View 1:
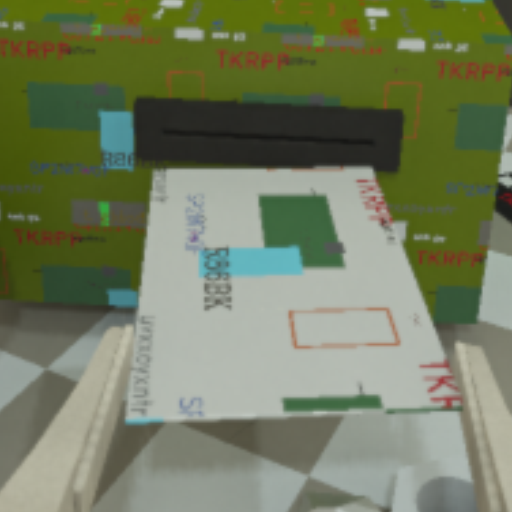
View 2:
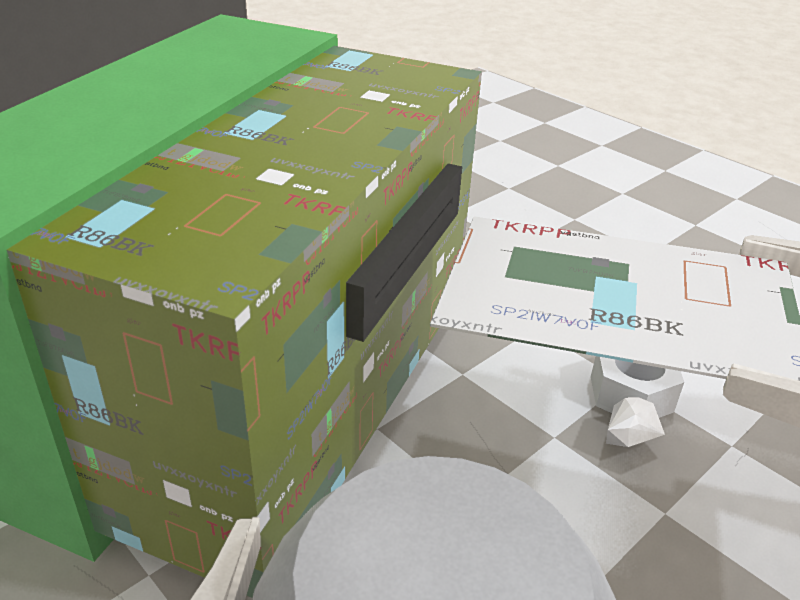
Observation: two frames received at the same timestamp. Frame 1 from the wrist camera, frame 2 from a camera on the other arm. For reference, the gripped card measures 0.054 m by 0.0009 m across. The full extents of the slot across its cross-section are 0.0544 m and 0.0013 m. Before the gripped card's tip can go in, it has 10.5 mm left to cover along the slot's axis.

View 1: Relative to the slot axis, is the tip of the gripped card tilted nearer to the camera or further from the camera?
Further
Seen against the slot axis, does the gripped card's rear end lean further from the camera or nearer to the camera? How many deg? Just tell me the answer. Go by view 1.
Nearer, 2°
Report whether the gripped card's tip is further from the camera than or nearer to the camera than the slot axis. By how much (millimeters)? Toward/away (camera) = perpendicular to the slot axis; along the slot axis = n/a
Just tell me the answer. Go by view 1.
Further, 3.5 mm
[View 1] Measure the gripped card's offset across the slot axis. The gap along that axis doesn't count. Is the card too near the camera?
No
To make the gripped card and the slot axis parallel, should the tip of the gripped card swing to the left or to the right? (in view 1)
Right
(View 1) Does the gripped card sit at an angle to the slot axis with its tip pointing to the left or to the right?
Left
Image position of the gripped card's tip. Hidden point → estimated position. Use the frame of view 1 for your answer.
[264, 169]
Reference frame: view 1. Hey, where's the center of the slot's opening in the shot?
[267, 138]
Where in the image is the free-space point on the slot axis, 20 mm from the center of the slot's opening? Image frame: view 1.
[262, 175]
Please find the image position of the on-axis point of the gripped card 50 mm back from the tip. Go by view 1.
[280, 285]
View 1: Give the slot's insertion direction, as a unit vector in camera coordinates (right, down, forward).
[0.03, -0.38, 0.93]
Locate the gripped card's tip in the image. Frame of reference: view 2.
[453, 265]
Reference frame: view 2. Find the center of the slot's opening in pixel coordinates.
[418, 245]
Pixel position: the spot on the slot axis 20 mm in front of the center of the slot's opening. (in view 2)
[489, 263]
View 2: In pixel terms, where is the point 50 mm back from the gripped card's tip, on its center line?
[647, 296]
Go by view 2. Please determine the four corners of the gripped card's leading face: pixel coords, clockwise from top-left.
[472, 218], [472, 221], [430, 323], [431, 320]
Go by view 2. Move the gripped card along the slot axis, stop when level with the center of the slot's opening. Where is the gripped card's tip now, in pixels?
[417, 256]
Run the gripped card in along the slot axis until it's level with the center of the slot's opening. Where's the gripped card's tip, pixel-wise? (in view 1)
[266, 150]
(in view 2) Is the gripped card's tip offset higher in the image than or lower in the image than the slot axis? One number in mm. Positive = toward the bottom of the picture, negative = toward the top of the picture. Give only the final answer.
3.0
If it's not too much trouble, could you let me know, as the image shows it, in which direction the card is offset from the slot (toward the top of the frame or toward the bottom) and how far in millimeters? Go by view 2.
Toward the bottom of the frame, 3.0 mm
